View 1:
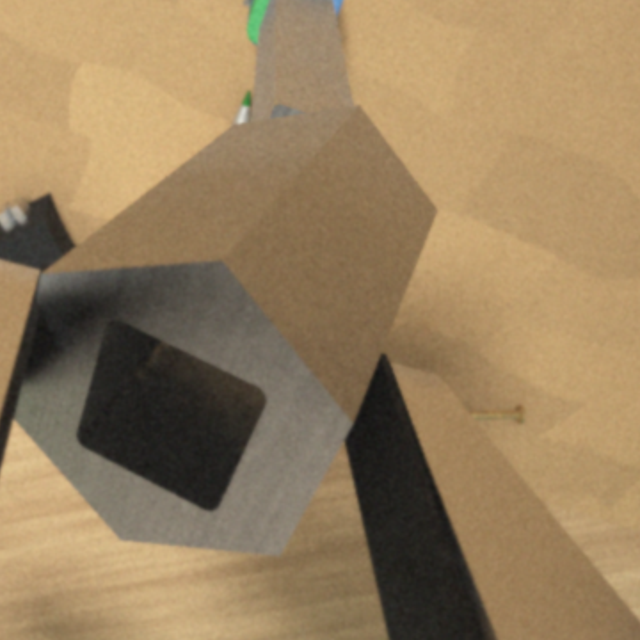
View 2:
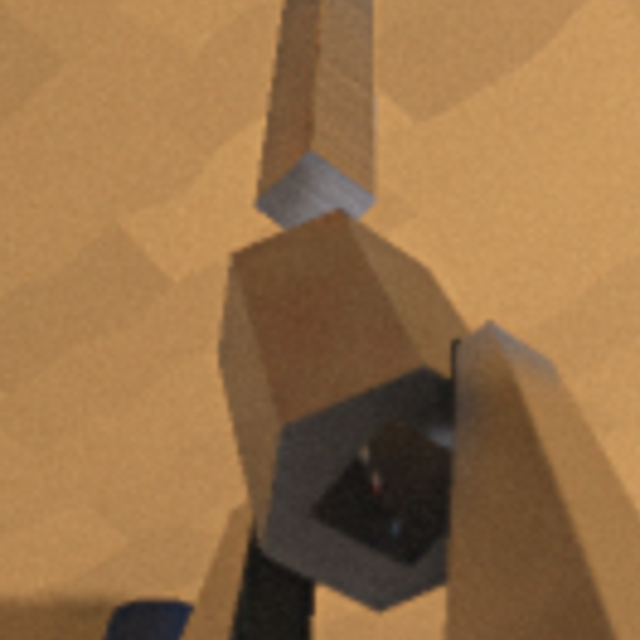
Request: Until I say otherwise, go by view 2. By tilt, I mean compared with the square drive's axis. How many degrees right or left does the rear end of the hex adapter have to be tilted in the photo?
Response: 10° left.
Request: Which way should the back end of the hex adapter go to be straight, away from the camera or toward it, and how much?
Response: Away from the camera, 13 degrees.
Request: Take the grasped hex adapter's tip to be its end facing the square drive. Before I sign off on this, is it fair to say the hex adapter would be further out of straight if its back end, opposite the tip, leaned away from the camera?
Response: No
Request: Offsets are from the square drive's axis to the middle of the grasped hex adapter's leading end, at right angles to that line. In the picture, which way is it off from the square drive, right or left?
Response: right
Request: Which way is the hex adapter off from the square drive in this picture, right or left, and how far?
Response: Right, 2 mm
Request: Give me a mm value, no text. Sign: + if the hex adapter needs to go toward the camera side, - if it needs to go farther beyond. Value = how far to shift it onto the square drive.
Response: 1
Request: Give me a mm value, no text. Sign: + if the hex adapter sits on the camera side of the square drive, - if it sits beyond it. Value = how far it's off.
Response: -1
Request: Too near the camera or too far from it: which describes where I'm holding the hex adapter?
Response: Too far from it.
